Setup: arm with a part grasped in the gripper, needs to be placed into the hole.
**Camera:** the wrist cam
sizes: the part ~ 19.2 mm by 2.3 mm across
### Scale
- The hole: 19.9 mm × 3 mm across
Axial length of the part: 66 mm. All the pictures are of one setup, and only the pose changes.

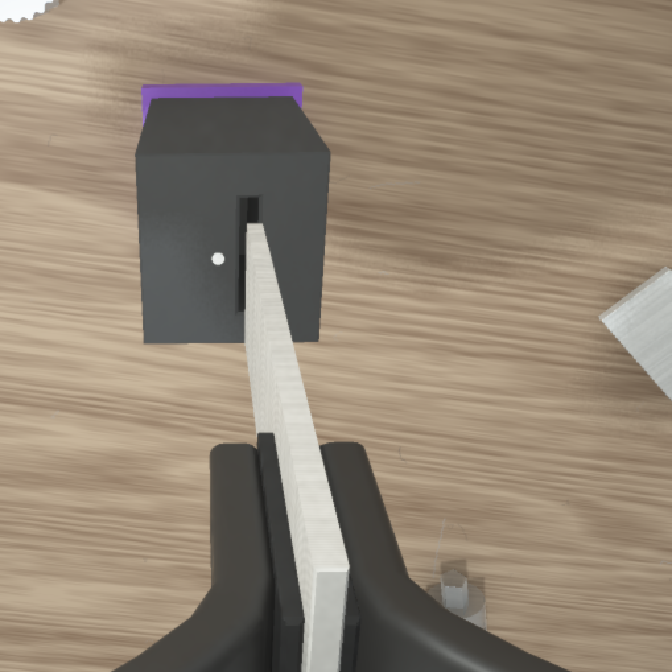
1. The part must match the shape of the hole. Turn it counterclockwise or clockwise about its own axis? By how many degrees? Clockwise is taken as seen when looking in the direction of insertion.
0.0°
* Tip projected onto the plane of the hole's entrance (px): (248, 257)

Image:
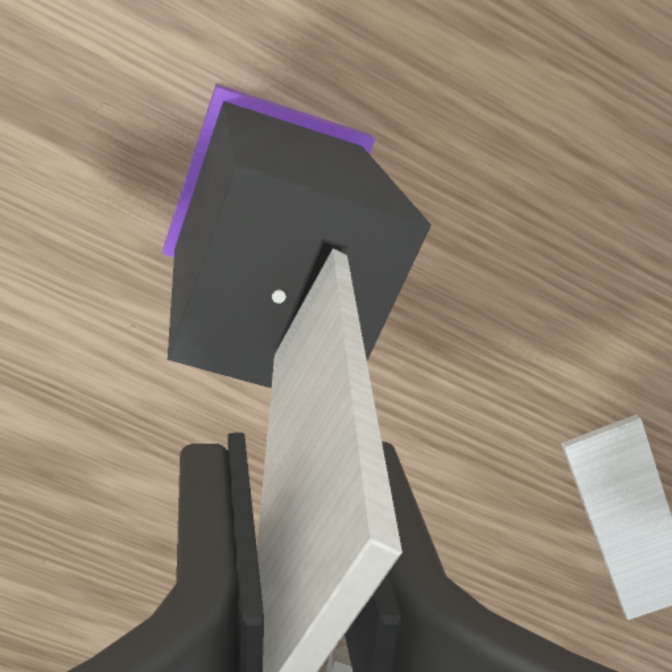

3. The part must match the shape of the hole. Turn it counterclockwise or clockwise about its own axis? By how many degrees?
6.3° counterclockwise
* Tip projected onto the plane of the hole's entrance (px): (309, 304)
